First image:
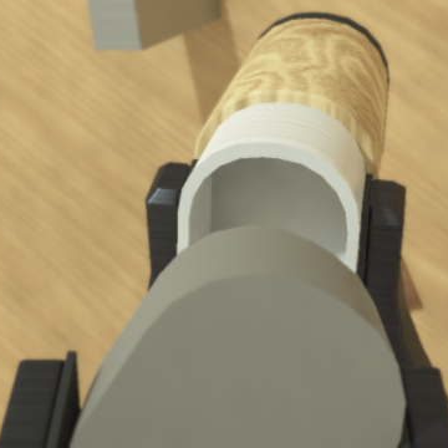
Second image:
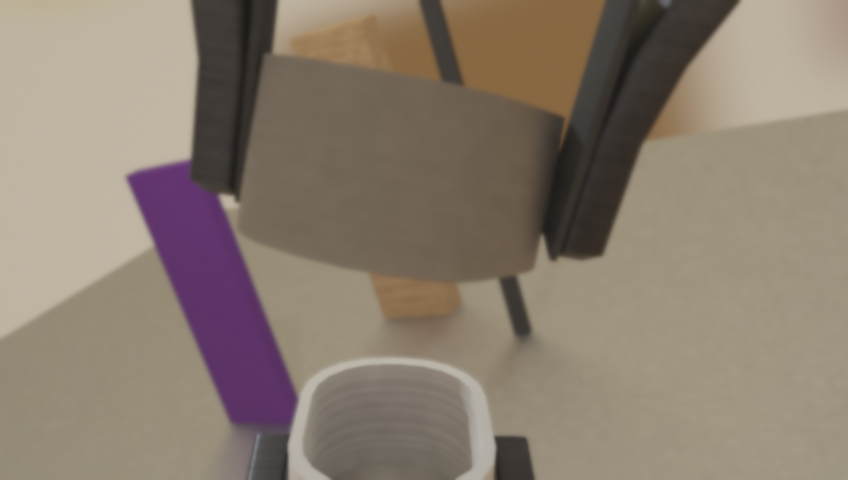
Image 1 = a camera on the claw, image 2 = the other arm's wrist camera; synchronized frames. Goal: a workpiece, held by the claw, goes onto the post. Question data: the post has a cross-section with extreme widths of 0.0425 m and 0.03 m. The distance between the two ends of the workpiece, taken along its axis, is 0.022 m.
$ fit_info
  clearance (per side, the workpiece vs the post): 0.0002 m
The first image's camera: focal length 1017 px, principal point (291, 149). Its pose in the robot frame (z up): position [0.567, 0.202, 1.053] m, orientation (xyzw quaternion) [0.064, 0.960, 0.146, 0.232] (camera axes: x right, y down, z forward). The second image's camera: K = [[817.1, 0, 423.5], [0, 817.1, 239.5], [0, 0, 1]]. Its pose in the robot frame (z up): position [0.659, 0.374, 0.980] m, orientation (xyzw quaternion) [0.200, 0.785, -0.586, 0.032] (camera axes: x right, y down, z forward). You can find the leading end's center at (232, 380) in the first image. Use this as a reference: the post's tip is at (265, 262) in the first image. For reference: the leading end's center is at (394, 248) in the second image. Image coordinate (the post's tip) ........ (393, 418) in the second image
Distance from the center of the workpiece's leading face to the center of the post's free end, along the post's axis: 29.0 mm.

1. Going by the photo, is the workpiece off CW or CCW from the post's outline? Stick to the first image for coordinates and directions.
It's off 30° CW.
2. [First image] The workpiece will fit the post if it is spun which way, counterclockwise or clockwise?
counterclockwise
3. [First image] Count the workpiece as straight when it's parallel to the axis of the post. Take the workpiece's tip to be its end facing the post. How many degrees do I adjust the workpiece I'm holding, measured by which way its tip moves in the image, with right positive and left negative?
7°
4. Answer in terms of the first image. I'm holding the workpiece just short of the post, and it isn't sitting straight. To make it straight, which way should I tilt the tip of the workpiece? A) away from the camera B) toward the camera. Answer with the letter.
B
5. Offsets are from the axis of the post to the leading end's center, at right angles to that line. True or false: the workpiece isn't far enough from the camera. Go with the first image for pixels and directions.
False
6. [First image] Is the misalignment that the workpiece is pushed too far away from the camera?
Yes
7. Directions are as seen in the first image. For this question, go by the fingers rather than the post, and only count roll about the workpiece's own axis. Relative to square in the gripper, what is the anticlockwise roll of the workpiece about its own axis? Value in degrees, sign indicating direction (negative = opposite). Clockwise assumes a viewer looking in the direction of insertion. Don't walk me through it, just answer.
-31
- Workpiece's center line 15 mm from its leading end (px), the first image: (231, 429)
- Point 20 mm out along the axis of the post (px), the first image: (246, 322)
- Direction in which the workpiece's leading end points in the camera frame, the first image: [-0.05, -0.19, 0.98]
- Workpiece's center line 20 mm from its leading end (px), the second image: (421, 104)
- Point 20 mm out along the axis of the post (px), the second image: (396, 296)
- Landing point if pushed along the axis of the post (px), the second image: (389, 433)
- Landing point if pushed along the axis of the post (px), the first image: (262, 285)
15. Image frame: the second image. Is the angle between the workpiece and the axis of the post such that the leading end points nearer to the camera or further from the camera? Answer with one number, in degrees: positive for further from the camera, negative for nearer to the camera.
-10
